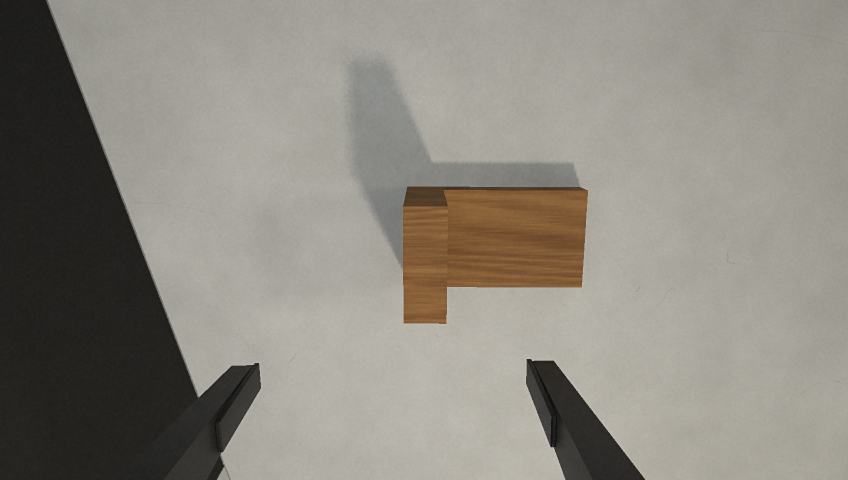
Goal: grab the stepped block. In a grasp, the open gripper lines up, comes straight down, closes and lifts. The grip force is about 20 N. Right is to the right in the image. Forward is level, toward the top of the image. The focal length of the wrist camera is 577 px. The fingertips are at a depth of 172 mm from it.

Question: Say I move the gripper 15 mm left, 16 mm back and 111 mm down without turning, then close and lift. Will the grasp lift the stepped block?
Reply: No

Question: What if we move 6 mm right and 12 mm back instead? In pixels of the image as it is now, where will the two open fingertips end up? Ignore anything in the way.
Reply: (282, 413) and (544, 409)

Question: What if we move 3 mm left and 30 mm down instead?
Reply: (275, 337) and (502, 333)

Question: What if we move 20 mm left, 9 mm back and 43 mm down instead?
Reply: (240, 348) and (451, 344)

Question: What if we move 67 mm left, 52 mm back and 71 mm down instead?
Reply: (157, 414) and (338, 411)

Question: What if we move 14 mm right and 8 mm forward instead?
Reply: (307, 349) and (575, 345)

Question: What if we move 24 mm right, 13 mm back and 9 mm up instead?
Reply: (337, 432) and (612, 428)

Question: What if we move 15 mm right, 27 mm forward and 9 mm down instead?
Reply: (312, 278) and (573, 274)
